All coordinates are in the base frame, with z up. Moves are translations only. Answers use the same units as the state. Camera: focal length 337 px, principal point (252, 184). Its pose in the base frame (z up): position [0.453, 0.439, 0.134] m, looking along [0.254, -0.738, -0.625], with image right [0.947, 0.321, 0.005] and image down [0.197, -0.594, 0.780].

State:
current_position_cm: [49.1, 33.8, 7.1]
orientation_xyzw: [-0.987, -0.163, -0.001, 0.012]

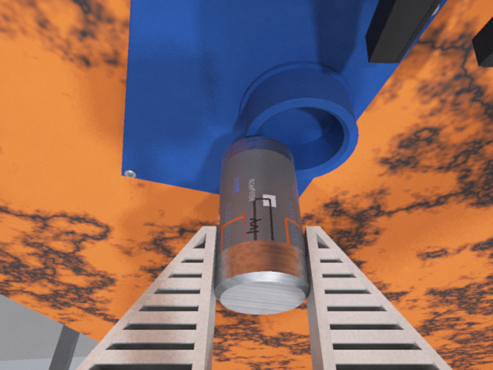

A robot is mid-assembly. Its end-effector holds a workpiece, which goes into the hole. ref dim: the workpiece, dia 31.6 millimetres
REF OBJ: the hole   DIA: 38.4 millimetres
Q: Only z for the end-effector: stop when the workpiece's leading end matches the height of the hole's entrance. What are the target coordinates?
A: [49.1, 33.8, 6.7]
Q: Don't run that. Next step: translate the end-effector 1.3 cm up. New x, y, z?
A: [49.1, 33.8, 8.4]
